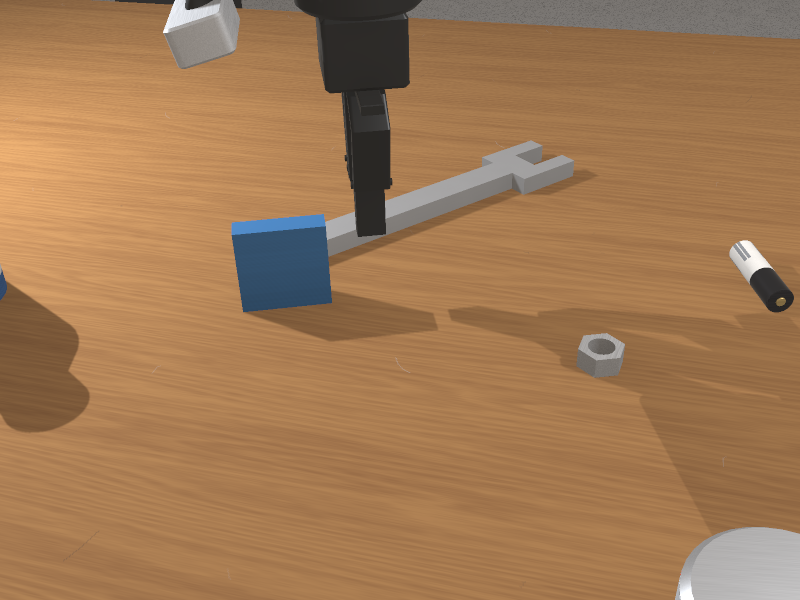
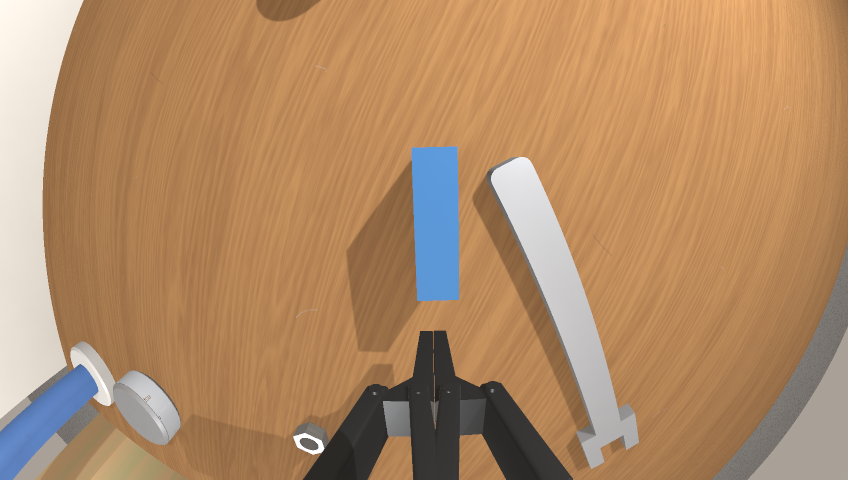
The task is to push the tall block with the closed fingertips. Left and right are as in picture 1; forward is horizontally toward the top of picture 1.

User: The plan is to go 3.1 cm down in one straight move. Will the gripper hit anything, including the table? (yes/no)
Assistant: no
